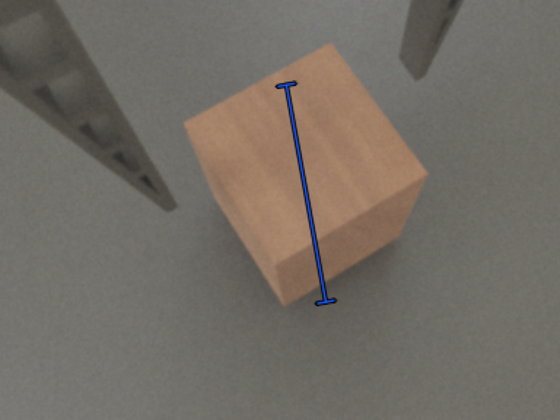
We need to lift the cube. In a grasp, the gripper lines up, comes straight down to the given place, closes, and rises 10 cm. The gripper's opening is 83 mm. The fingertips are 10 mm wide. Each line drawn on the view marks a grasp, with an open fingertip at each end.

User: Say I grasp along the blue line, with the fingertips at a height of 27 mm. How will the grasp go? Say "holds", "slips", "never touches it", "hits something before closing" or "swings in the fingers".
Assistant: holds
